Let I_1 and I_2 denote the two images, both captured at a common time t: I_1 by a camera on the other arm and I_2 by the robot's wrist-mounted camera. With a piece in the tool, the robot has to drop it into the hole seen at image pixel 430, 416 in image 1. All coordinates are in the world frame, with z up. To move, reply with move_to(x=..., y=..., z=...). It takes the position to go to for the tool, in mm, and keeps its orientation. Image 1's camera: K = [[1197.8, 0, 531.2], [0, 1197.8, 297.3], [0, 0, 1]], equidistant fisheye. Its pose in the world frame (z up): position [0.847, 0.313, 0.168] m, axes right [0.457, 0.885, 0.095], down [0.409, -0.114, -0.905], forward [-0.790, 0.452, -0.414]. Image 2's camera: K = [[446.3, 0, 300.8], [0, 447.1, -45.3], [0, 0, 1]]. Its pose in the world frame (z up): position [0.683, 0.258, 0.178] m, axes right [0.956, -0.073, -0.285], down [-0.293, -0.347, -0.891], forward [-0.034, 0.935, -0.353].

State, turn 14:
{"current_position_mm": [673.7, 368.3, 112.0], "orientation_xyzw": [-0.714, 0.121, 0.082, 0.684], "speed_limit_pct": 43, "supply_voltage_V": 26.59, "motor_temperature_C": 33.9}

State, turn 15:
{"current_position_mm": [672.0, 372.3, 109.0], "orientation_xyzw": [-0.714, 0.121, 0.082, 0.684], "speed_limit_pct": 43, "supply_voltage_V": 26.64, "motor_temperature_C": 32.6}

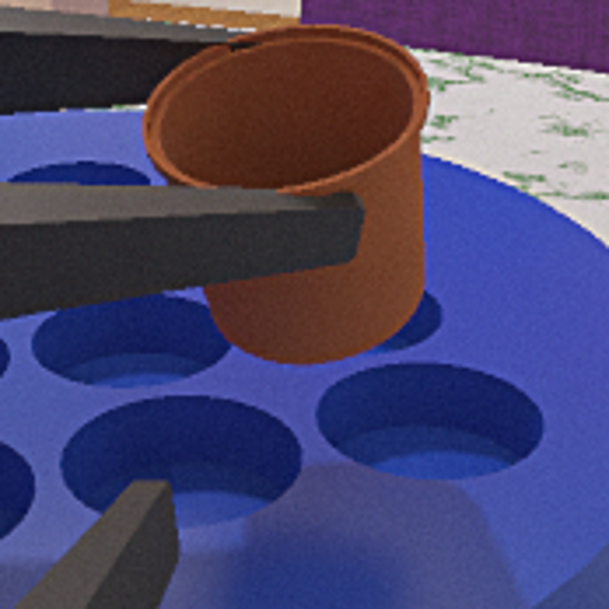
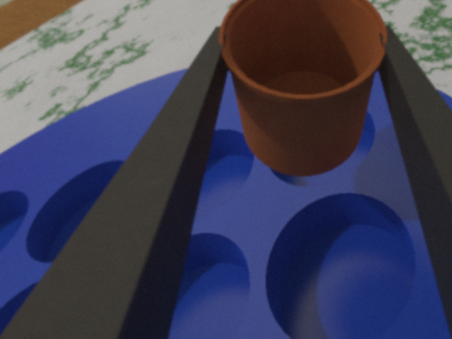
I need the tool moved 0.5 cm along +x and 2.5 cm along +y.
move_to(x=677.0, y=397.3, z=109.0)
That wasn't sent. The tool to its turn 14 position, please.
move_to(x=673.7, y=368.3, z=112.0)
